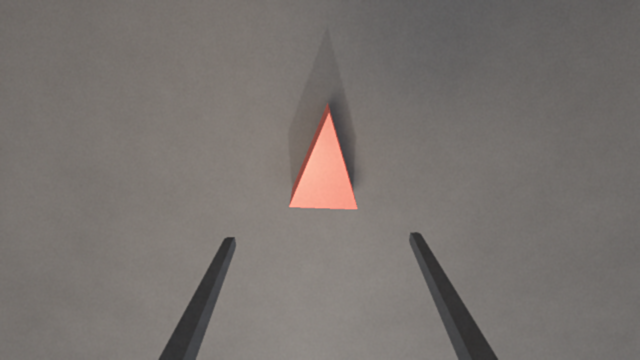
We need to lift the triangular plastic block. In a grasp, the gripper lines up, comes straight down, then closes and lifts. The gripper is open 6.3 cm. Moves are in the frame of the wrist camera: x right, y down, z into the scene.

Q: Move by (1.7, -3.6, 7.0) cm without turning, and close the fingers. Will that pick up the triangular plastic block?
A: Yes

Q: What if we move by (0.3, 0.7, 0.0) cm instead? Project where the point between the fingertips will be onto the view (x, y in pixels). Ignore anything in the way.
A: (332, 257)

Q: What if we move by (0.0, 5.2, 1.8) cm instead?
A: (322, 353)

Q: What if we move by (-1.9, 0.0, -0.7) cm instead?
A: (265, 242)

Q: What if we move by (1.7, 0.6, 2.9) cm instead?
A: (359, 238)

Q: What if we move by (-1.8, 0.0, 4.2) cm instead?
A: (285, 222)

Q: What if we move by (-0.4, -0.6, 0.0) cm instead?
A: (310, 222)

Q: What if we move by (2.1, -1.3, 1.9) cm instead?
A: (372, 198)

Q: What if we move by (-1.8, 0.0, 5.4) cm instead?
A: (288, 219)
